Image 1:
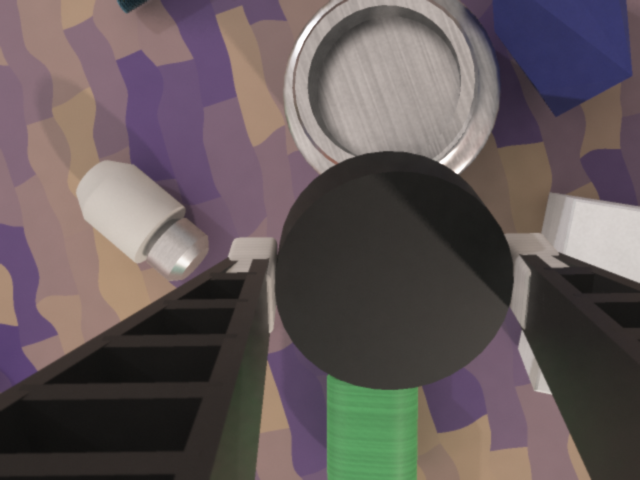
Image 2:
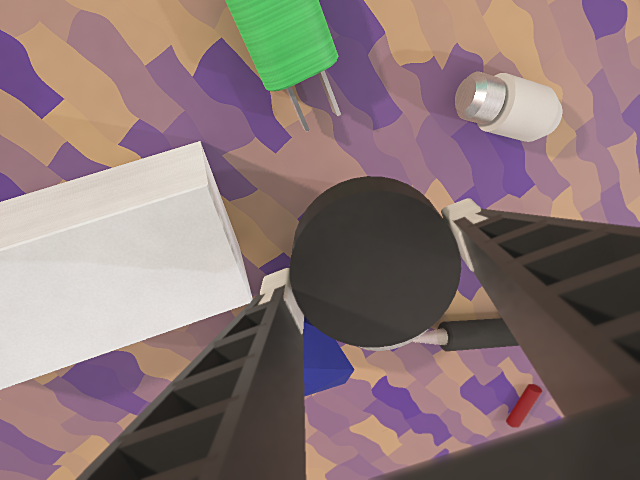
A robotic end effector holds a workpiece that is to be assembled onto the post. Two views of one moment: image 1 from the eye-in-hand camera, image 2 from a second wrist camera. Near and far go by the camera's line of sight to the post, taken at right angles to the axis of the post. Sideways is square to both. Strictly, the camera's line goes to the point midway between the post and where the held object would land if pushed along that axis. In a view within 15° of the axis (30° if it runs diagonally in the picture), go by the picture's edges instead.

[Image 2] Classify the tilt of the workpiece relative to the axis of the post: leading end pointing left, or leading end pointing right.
right
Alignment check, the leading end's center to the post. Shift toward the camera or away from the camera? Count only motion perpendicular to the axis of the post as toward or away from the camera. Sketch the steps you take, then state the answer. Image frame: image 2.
Leading end at (369, 251), post at (394, 307)
Gap along the axis ≈ 13.6 mm
Pushed straight on, it lands at (355, 230)
Its miss has a component of 85.0 px toward the camera
Scale that way ≈ 2.2 px/mm
Offset = 85.0 / 2.2 = 38.6 mm
Answer: away
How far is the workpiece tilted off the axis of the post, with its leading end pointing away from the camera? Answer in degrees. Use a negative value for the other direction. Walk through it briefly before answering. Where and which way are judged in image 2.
Leading end at (369, 251)
10 mm back along its center line: (372, 264)
If it were straight, that would be at (381, 268)
The difference has a component of 7.3 px toward the camera
At about 2.69 px/mm, that's 7.3 / 2.69 = 2.7 mm
Its rear end leans asin(2.7 / 10) = 16° that way, so its leading end points away from the camera
Answer: 16
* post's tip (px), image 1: (382, 84)
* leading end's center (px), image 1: (386, 255)
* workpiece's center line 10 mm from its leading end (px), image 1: (390, 273)
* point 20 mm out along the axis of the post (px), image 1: (373, 73)
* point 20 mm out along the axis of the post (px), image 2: (416, 342)
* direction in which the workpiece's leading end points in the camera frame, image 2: [0.00, -0.35, 0.94]
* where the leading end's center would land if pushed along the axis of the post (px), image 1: (391, 248)
